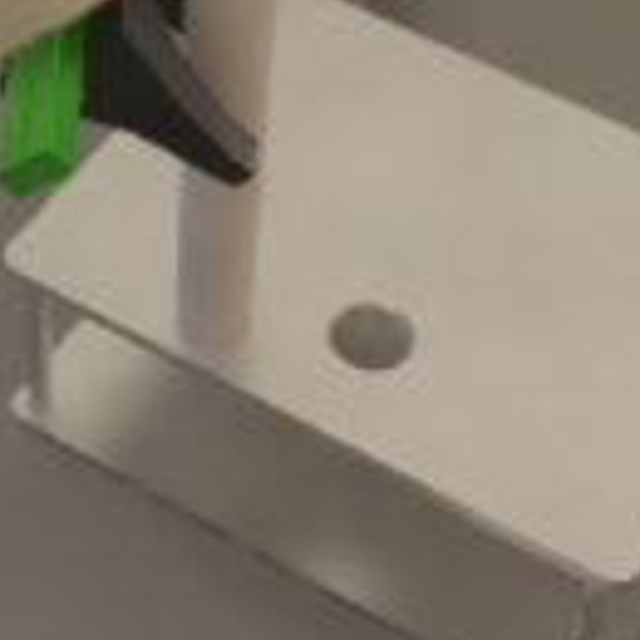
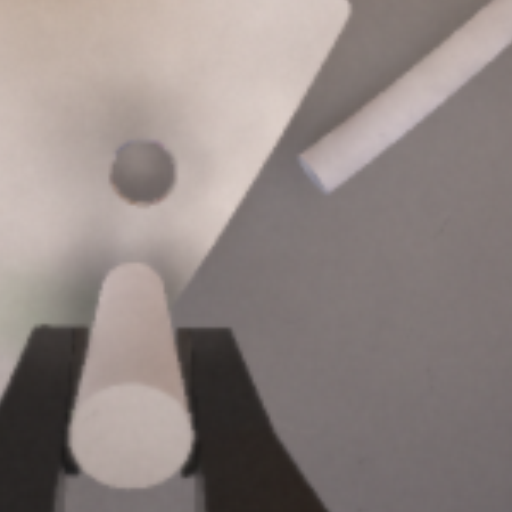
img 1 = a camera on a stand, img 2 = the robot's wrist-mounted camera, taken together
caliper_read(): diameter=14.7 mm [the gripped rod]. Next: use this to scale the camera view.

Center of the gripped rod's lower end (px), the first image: (213, 322)
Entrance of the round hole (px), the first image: (371, 336)
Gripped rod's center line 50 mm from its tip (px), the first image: (224, 135)
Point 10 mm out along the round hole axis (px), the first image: (376, 302)
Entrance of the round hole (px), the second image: (143, 172)
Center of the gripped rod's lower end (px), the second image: (132, 291)
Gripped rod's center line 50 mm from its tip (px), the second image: (132, 344)
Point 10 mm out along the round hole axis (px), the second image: (143, 174)
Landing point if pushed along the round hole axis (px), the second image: (132, 291)
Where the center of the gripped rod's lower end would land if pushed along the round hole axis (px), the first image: (213, 322)
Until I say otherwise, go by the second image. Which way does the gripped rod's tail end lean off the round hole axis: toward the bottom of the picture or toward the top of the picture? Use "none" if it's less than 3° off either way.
none
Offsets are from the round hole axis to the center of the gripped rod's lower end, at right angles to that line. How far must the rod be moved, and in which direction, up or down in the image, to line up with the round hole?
30 mm up
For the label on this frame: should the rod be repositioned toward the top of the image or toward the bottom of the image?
Top
